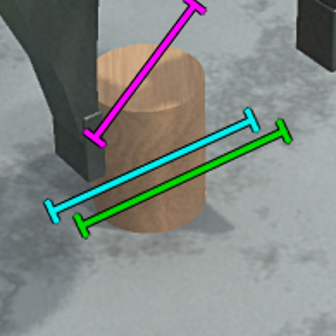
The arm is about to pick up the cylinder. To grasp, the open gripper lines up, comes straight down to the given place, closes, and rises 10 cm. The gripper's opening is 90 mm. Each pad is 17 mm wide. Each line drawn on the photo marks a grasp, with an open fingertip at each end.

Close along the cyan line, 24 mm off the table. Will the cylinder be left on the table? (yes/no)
no
